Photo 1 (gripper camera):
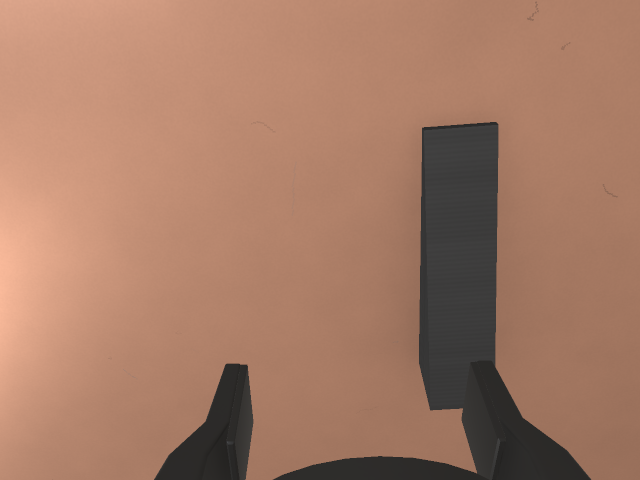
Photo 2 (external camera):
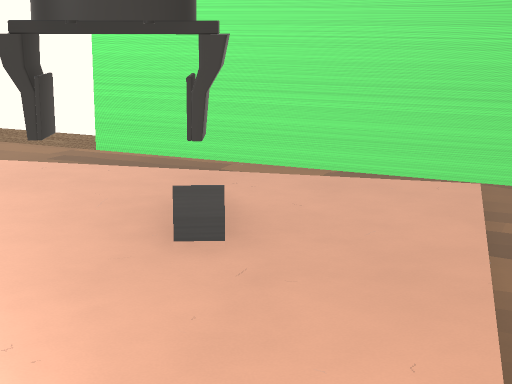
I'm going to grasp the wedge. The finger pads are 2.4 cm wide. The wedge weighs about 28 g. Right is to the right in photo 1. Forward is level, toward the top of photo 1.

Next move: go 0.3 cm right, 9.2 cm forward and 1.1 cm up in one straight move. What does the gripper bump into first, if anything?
Nothing
